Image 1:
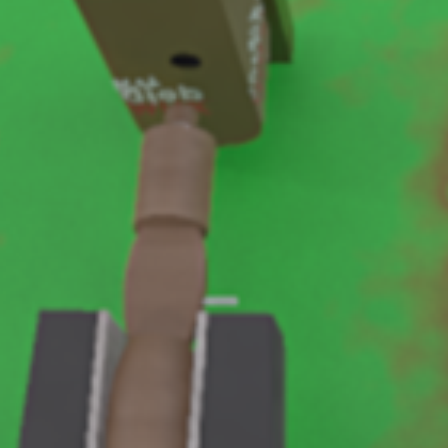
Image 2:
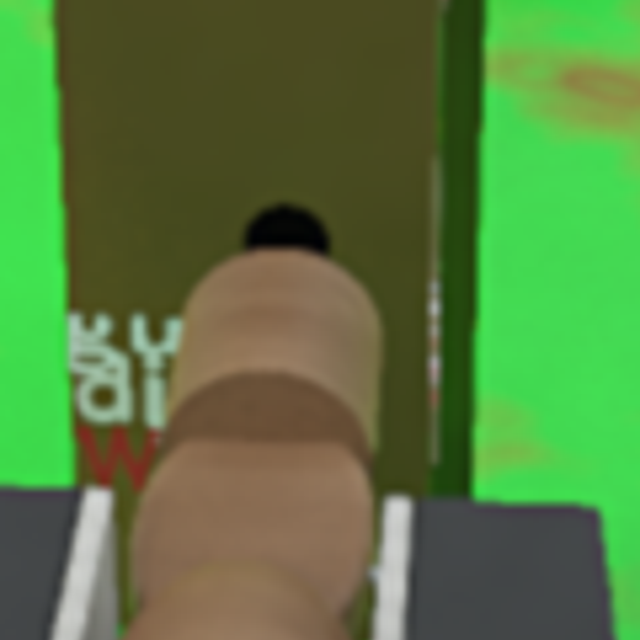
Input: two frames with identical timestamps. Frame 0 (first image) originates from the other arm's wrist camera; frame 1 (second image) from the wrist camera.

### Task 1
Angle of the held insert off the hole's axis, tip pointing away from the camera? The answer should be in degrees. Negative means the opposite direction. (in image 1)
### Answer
3
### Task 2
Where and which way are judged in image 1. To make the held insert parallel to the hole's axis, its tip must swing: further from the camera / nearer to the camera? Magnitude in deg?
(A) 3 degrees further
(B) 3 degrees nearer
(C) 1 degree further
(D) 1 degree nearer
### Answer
B
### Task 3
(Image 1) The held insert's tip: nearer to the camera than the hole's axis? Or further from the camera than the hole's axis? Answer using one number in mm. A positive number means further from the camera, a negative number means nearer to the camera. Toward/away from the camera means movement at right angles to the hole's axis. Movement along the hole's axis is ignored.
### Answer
-1
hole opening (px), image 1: [185, 61]
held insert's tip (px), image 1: [182, 111]
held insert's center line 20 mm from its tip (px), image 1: [168, 250]
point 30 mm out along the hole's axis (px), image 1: [165, 270]
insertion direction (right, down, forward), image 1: [0.02, -0.92, 0.38]
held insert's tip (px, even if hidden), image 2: [286, 298]
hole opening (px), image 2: [286, 242]
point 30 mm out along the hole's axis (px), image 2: [242, 555]
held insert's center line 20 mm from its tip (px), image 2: [261, 494]
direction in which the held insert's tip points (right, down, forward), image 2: [-0.08, -0.47, 0.88]
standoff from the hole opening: 8 mm
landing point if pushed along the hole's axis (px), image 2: [297, 222]
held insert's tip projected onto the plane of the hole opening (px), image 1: [187, 56]
